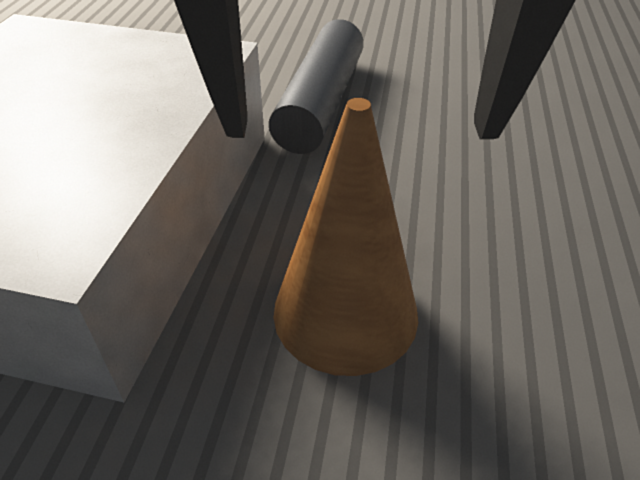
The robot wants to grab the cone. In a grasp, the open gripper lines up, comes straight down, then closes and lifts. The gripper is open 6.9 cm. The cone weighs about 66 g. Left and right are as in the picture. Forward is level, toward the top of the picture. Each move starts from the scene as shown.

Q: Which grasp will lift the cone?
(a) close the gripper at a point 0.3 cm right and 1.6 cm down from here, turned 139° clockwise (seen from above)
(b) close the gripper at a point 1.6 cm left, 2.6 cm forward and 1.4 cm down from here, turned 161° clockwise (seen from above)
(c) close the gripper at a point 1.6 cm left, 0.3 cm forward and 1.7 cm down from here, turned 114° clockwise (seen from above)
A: (a)
